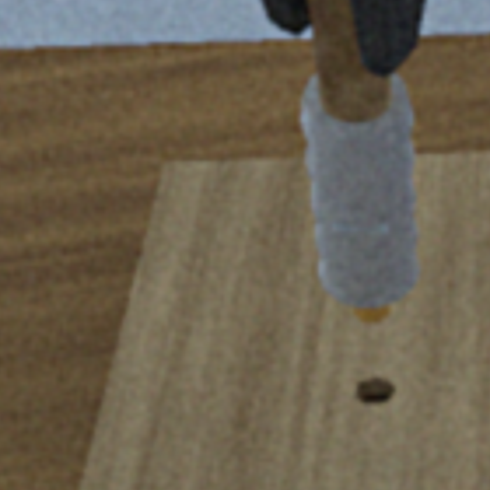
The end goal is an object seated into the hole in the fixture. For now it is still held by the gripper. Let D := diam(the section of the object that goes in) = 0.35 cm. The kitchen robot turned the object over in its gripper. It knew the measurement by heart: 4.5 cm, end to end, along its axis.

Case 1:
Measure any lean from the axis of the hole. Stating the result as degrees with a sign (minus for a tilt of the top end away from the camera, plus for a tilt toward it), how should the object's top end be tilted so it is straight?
-11.6°
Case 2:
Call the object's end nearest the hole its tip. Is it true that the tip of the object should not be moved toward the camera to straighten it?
No
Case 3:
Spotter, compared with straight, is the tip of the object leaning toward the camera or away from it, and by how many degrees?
Away from the camera, 11.6°
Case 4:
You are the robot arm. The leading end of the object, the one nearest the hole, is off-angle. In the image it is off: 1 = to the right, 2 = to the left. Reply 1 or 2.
2
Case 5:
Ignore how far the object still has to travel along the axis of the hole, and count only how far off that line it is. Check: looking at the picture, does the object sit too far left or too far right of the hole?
Too far right
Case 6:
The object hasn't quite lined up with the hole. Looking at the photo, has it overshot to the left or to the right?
It has overshot to the right.
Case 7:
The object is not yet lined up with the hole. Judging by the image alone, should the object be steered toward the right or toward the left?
Toward the left
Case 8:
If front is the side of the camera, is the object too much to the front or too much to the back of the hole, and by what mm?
Too much to the front, 3.0 mm.
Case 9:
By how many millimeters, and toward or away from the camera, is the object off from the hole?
3.0 mm toward the camera.
